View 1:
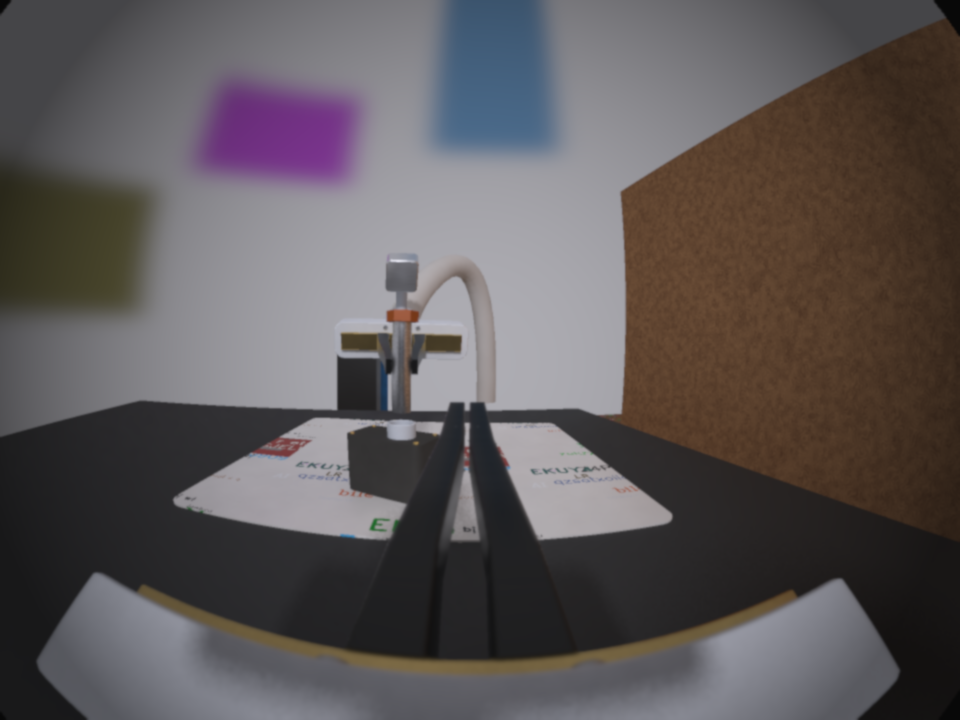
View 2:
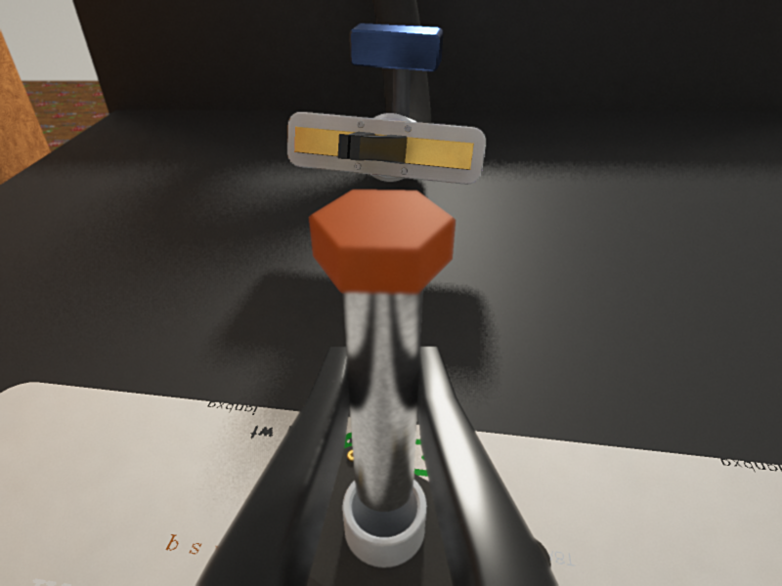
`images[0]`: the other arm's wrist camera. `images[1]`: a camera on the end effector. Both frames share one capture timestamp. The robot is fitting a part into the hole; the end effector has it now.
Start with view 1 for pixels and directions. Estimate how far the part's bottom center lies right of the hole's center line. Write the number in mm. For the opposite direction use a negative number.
0.0
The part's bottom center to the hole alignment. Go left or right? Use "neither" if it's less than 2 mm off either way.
neither
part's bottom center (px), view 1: [401, 411]
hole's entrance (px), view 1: [401, 422]
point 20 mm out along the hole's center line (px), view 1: [401, 399]
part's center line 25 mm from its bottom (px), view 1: [401, 382]
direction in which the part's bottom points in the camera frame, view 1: [-0.02, 1.00, 0.05]
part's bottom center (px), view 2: [384, 484]
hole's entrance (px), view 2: [384, 503]
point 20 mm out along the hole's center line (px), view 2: [384, 462]
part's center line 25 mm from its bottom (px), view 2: [383, 426]
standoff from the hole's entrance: 9.4 mm
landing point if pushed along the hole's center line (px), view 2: [384, 503]
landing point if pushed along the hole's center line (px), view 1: [401, 422]
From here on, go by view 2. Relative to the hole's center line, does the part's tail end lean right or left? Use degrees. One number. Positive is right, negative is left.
0
